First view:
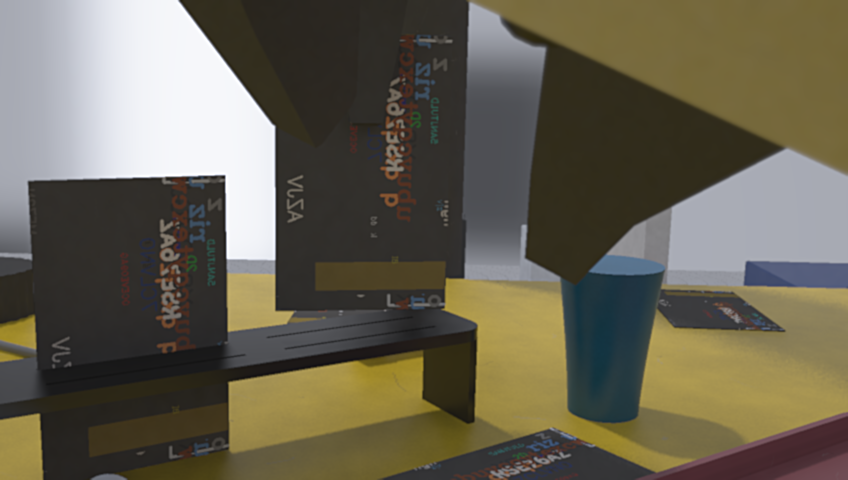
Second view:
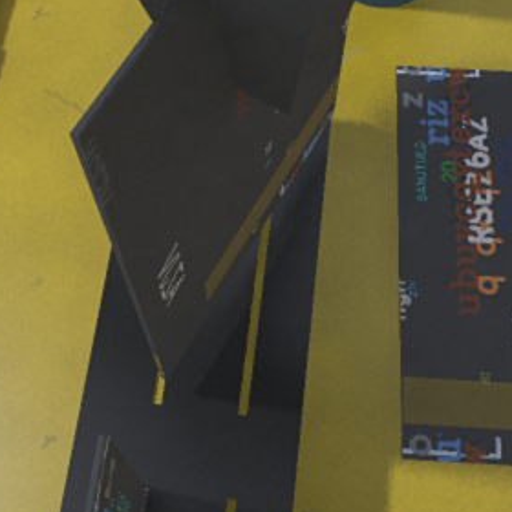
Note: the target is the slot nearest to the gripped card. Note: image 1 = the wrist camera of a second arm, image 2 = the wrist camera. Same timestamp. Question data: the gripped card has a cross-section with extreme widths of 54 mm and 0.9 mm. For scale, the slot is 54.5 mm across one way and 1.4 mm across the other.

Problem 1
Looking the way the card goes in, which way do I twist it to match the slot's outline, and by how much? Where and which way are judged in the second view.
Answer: Counterclockwise, 23.6°
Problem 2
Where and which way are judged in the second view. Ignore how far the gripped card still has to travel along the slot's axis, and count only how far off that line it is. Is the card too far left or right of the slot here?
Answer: left
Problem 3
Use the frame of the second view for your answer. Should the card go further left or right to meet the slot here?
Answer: right
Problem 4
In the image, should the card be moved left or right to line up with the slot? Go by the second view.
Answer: Right
